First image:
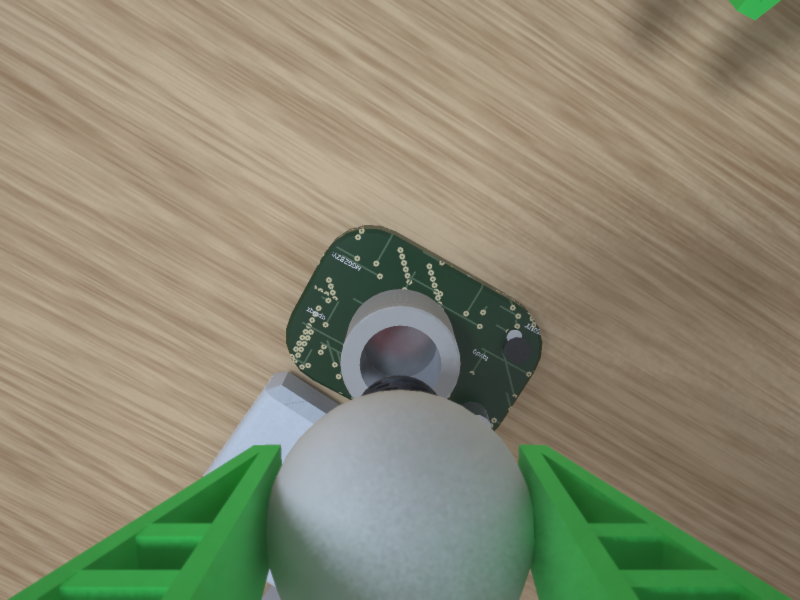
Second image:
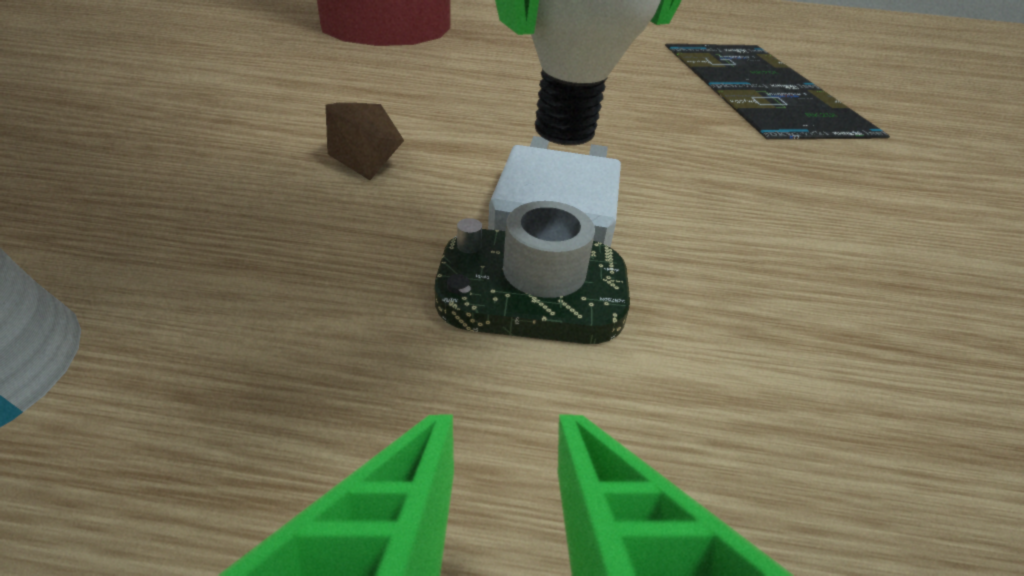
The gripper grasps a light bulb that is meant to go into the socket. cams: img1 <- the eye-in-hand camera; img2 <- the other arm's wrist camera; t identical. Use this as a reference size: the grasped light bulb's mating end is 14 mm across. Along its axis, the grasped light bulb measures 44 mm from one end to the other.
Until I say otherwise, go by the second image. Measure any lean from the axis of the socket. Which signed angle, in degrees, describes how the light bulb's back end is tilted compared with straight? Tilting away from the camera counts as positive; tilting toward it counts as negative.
-3°

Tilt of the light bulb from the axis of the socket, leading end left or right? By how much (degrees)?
2 deg left

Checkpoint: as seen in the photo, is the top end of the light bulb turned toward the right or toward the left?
right
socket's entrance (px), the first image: [400, 364]
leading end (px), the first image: [399, 417]
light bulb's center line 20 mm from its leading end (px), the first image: [399, 477]
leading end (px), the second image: [564, 131]
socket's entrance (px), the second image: [550, 223]
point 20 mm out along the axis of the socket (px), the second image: [560, 150]
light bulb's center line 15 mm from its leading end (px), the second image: [575, 63]
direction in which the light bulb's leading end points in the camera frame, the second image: [-0.08, 0.72, 0.69]
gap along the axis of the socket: 24.9 mm
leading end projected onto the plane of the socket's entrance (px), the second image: [551, 224]
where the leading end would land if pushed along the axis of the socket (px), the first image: [399, 363]
